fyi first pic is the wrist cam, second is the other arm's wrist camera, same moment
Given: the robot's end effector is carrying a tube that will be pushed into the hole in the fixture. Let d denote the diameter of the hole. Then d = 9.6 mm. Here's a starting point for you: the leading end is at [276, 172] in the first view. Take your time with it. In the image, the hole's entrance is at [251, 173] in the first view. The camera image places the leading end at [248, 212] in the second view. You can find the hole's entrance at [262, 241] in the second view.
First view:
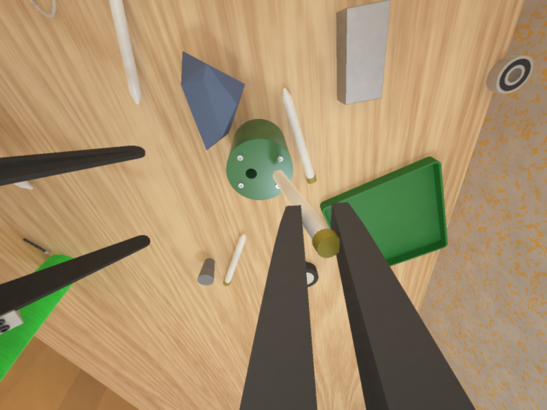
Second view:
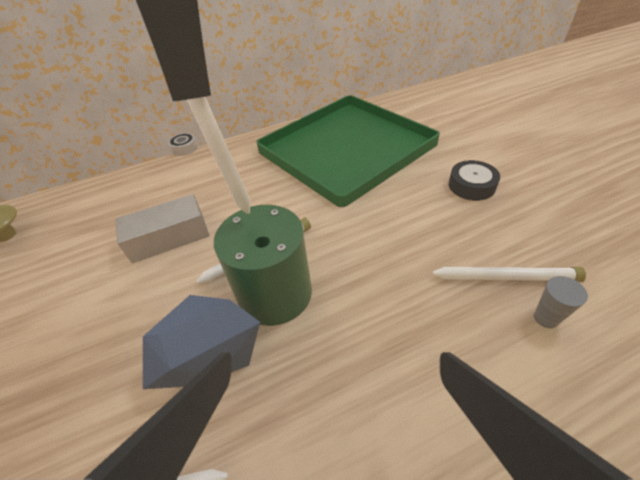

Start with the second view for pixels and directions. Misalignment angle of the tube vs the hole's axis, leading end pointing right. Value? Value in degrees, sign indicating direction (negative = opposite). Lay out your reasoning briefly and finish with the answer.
Leading end at [248, 212]
50 mm back along its center line: [215, 140]
If it were straight, that would be at [227, 143]
The difference has a component of 11.3 px left
At about 1.9 px/mm, that's 11.3 / 1.9 = 5.9 mm
Its tail end leans asin(5.9 / 50) = 7° that way, so its leading end points right
=> 7
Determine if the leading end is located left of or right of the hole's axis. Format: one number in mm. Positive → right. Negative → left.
-3.3
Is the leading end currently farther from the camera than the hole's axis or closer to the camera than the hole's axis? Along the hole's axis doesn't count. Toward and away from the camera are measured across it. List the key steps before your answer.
The second view: leading end at [248, 212], hole at [262, 241]
The first view: leading end at [276, 172], hole at [251, 173]
Let g be the gap along the axis, d the offset away from the second view's camera, and s the offset to the right in the second view
s ≈ -3.3 mm
In the second view it looks 20.0 mm out along the axis: 0.7 g + 0.71 d + 0.01 s = 20.0
In the first view it looks 19.8 mm across the axis (right is positive): 0.99 d + 0.14 s = 19.8
Solving: g = 7.9 mm, d = 20.5 mm
=> farther
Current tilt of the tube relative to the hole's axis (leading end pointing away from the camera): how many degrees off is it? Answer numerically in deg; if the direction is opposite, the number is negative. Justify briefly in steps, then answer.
If it were straight, the tube would be seen about 50° from end-on
It's seen about 59° from end-on
Its tail end leans 59 - 50 = 9° farther from the camera, so its leading end points closer to the camera
=> -9
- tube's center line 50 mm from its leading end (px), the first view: [293, 197]
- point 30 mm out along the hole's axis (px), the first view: [250, 191]
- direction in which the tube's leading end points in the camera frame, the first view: [-0.21, -0.43, 0.88]
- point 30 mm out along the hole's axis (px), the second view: [251, 205]
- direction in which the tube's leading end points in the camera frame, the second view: [0.23, 0.74, 0.63]
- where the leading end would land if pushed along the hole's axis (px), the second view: [250, 221]
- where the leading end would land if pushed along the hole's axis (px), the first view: [275, 168]
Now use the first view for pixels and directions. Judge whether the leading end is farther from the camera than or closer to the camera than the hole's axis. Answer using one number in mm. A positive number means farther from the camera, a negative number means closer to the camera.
-3.9
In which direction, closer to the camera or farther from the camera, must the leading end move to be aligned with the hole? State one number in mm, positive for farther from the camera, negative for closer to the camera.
3.9
